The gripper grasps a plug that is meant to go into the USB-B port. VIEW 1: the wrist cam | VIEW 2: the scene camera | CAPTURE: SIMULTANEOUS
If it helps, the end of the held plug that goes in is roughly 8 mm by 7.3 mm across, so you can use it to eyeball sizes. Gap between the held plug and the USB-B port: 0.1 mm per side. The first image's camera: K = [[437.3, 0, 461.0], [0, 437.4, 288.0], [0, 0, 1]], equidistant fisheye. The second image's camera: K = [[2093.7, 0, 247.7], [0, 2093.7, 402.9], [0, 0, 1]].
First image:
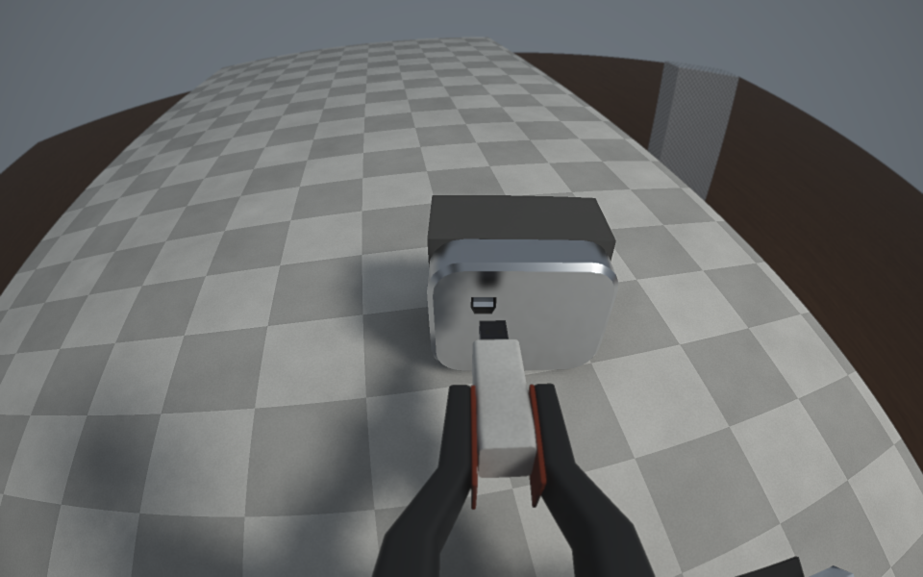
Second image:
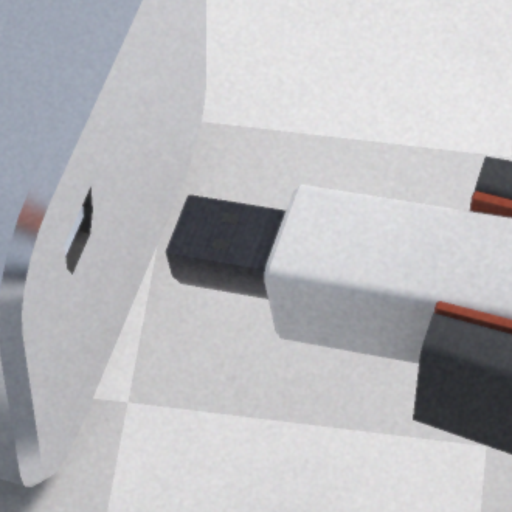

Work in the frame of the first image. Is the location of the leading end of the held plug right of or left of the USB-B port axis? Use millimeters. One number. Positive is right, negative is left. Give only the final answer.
+2.2

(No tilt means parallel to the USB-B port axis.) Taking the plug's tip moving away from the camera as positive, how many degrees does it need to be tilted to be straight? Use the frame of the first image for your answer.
-9°

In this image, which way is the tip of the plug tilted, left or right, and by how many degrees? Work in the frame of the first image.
Left, 2 degrees

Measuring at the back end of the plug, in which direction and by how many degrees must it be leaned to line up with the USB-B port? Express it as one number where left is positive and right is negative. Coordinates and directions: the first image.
+2°

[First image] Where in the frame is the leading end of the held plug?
(491, 329)

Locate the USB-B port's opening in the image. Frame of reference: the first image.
(483, 305)

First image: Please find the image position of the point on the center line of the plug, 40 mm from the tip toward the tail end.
(503, 432)

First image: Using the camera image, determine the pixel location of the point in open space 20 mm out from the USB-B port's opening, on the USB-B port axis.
(485, 353)

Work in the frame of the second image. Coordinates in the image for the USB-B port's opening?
(79, 234)

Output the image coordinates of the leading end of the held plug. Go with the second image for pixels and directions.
(181, 243)

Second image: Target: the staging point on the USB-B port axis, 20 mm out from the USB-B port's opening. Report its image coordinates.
(254, 283)

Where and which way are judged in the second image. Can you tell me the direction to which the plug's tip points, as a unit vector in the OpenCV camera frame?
[-0.95, -0.18, 0.27]

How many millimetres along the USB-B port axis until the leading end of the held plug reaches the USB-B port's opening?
10.9 mm

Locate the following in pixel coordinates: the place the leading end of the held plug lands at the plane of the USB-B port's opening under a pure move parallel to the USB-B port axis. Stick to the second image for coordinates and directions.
(86, 217)

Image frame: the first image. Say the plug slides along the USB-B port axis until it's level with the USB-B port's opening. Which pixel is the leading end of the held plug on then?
(490, 304)

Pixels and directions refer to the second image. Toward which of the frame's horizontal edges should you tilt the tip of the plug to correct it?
Toward the top edge
